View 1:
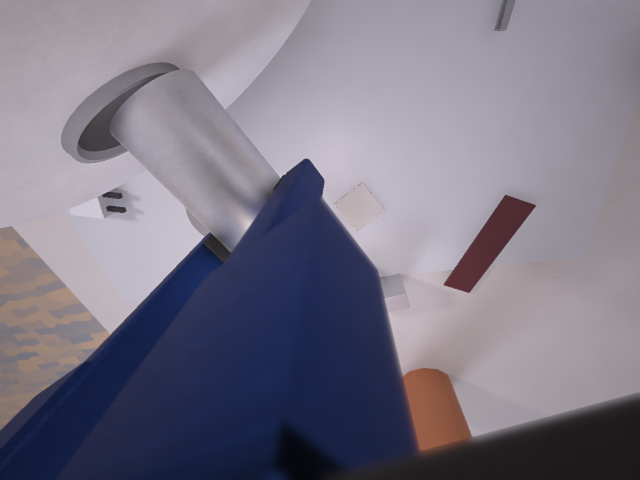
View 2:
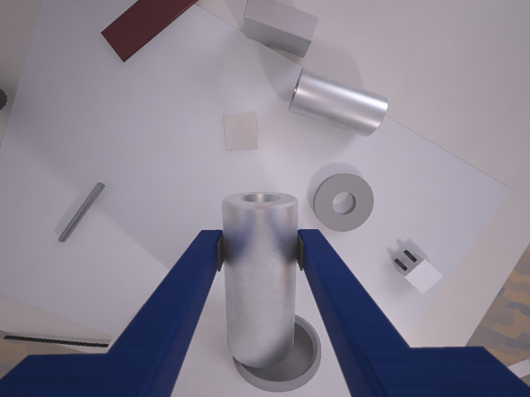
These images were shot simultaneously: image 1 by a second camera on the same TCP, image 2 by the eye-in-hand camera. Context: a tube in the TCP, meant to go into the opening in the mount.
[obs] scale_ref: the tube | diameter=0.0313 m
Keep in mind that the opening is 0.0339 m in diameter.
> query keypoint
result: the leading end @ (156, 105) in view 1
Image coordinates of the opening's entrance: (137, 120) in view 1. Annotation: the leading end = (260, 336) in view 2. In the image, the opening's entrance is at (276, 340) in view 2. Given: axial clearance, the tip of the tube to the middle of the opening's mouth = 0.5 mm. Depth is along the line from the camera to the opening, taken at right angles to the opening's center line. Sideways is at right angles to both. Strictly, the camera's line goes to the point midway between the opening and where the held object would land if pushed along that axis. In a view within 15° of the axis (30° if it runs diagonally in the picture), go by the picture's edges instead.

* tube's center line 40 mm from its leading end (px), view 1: (246, 204)
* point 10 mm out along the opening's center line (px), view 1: (163, 147)
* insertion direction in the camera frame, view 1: [-0.62, -0.71, -0.34]
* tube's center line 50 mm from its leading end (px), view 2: (260, 236)
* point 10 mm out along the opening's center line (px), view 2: (275, 322)
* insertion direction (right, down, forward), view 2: [0.02, 0.98, 0.20]
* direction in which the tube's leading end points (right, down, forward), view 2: [0.00, 0.98, 0.20]
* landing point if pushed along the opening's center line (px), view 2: (260, 337)
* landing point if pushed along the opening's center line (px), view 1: (155, 104)

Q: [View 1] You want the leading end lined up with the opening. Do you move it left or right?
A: left

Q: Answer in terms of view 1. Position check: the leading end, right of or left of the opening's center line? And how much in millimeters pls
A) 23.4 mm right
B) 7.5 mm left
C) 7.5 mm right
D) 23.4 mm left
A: C

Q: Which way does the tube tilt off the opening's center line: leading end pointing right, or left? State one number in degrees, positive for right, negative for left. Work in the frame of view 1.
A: 1

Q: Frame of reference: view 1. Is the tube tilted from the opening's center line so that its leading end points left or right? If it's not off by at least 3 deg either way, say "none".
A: none

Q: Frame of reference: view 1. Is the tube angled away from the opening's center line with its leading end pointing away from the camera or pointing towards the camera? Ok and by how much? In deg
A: towards, 1 deg

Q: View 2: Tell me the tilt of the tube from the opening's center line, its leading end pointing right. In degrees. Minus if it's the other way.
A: -1

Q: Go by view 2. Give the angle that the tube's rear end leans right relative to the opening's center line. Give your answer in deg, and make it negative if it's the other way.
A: 1
